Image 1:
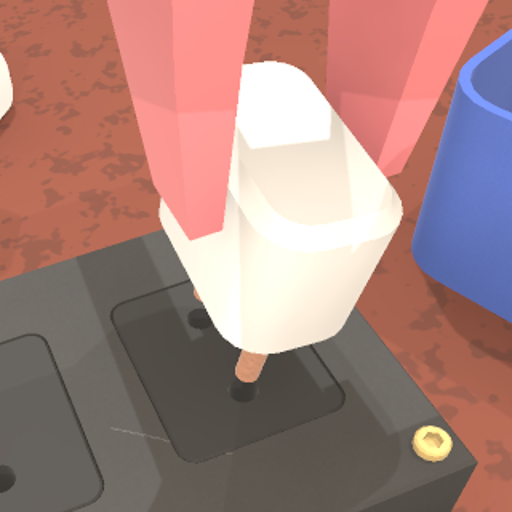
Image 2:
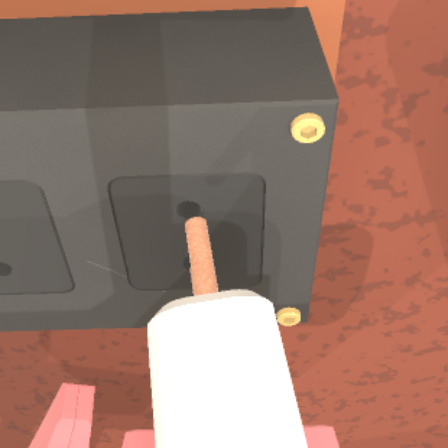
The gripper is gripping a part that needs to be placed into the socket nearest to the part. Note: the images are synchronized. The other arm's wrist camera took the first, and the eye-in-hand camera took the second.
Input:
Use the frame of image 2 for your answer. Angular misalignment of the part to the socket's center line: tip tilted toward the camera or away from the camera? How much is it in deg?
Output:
7 degrees toward
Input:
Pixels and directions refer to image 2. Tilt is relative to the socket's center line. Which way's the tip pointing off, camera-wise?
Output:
Toward the camera.
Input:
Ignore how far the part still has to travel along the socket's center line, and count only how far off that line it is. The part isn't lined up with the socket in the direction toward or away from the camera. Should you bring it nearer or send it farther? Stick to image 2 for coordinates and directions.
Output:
Farther
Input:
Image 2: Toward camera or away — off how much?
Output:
1.8 mm toward the camera.
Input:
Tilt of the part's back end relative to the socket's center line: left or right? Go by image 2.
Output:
Right
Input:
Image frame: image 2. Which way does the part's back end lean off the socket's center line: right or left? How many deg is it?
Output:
8 degrees right
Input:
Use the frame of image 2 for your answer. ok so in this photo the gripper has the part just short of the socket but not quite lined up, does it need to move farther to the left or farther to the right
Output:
farther to the left
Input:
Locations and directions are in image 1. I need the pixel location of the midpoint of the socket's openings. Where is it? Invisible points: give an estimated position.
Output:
[221, 352]
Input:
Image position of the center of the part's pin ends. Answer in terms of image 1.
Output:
[224, 333]
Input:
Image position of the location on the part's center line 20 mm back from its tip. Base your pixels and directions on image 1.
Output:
[248, 261]
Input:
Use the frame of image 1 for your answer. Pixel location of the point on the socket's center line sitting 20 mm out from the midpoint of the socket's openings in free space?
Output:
[222, 278]
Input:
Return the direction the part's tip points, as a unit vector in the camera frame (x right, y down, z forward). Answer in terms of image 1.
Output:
[-0.11, 0.55, 0.83]
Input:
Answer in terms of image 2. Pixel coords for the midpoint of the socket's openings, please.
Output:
[191, 237]
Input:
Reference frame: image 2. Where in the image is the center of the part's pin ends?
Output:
[197, 244]
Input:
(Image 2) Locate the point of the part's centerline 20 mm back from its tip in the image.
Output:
[211, 338]
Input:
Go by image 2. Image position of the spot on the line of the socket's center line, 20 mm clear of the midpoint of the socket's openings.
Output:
[189, 322]
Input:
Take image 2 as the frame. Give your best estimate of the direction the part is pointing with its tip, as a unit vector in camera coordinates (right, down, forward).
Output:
[-0.15, -0.70, 0.70]
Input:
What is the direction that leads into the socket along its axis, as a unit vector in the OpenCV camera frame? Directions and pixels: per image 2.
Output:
[-0.01, -0.61, 0.79]
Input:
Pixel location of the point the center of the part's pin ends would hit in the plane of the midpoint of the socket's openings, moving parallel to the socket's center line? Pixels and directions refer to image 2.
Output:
[197, 232]
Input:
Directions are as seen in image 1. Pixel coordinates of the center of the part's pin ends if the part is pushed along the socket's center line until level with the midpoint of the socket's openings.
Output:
[224, 343]
